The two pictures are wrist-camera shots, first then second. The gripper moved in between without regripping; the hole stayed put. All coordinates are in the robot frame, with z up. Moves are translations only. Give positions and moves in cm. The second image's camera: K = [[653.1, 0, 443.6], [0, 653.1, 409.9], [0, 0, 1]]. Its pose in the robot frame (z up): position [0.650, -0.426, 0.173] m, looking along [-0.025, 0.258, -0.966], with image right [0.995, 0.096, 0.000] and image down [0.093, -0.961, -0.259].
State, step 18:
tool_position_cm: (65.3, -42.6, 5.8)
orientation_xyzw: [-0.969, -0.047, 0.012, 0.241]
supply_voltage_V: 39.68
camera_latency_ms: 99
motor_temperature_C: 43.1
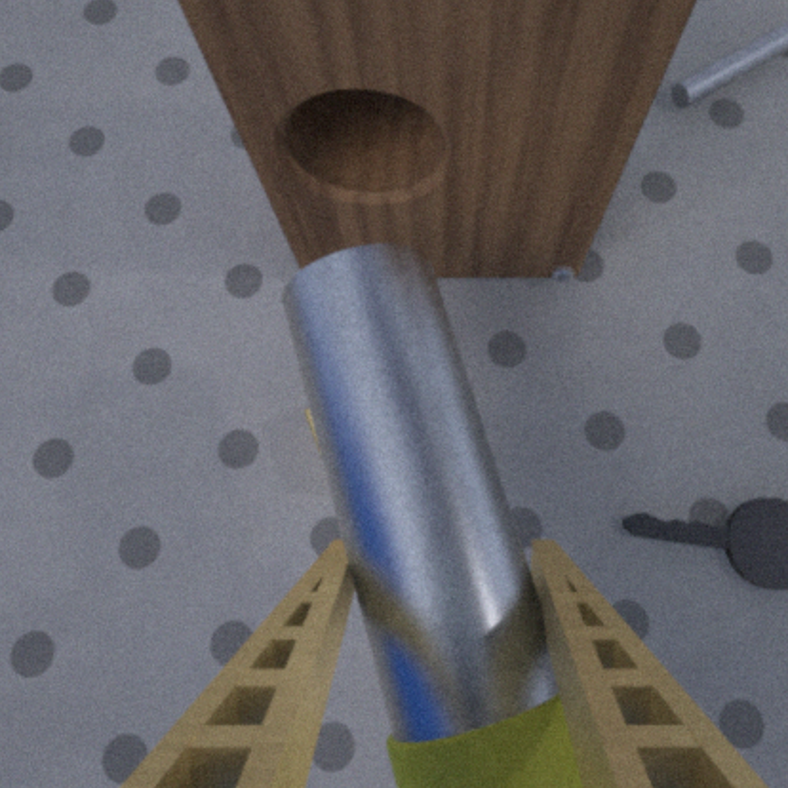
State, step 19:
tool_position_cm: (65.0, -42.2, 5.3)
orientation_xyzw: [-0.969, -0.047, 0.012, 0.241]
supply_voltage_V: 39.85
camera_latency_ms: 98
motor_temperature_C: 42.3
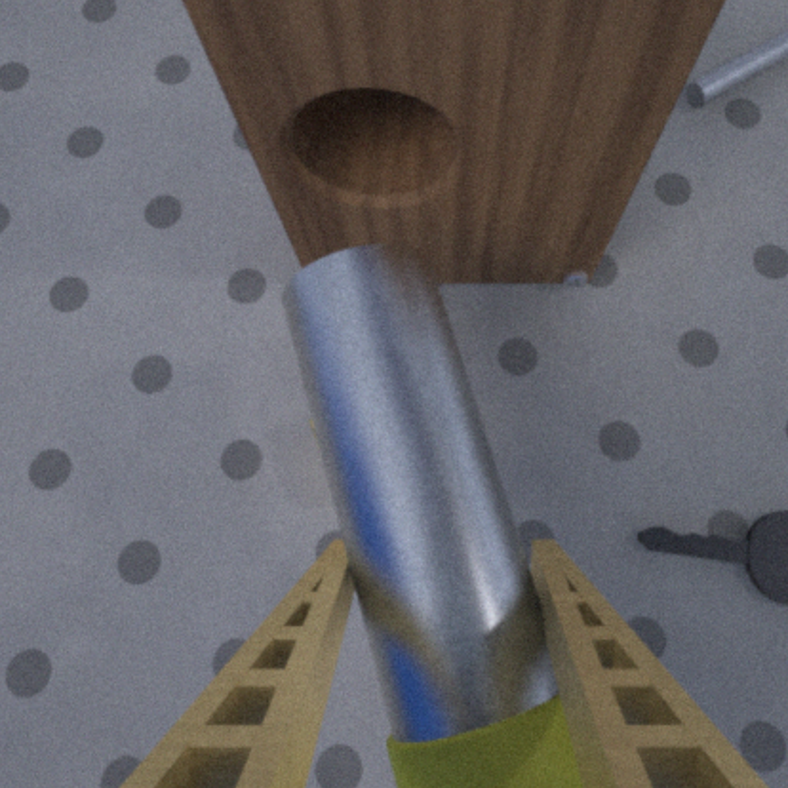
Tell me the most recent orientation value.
[-0.969, -0.047, 0.012, 0.241]

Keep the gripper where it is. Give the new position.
(65.0, -42.2, 5.3)

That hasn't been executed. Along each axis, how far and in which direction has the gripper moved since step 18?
(-0.3, 0.4, -0.5)
